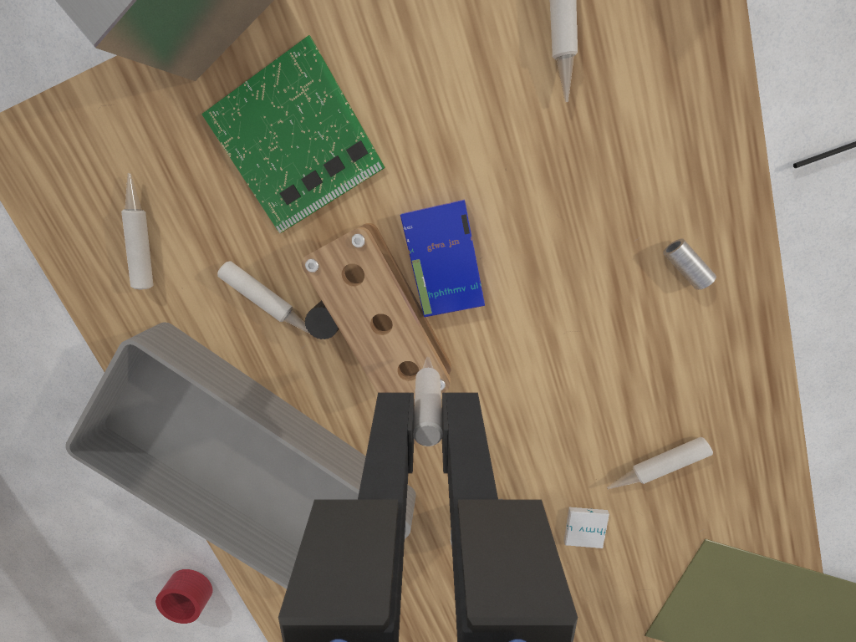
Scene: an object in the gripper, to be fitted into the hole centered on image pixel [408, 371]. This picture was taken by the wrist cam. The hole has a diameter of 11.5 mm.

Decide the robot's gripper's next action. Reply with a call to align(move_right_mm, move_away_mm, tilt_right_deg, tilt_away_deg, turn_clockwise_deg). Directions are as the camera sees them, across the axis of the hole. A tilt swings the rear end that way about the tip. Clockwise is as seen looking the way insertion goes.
align(-8.1, 14.6, -5, -3, 0)
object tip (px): (427, 358)
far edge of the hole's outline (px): (406, 380)
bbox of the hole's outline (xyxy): [397, 360, 419, 380]
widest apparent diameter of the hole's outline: 22 px
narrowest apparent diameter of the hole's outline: 20 px
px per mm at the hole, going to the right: 1.9
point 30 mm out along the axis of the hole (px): (400, 398)
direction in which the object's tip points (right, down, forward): [0.00, -0.39, 0.92]
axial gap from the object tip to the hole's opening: 11.0 mm
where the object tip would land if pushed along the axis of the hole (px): (429, 349)
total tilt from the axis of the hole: 6°
